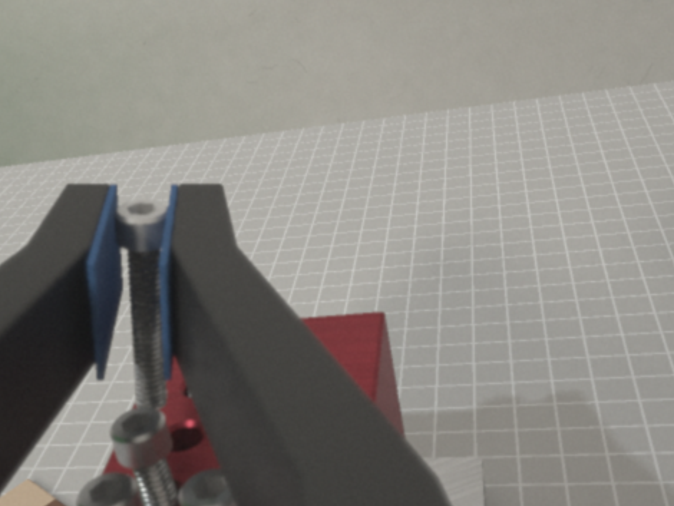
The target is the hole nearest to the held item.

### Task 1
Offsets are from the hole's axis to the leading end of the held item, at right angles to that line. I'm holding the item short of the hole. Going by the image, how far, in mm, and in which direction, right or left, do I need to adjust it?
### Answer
3.1 mm, right
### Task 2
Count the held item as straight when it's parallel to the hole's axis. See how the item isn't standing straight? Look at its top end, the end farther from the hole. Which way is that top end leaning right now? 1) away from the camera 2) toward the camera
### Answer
2
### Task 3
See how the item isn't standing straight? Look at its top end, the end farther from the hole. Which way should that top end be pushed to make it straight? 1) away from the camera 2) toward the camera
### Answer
1
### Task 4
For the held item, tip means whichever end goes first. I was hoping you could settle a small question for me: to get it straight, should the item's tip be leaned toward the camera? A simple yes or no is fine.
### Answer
Yes
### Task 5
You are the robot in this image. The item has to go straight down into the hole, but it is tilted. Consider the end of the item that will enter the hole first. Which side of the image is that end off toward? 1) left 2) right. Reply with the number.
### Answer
1
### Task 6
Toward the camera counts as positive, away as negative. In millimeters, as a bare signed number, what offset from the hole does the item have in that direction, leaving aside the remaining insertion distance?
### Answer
-4.0
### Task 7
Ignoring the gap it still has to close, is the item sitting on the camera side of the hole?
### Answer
No
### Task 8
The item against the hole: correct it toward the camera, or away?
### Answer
toward the camera
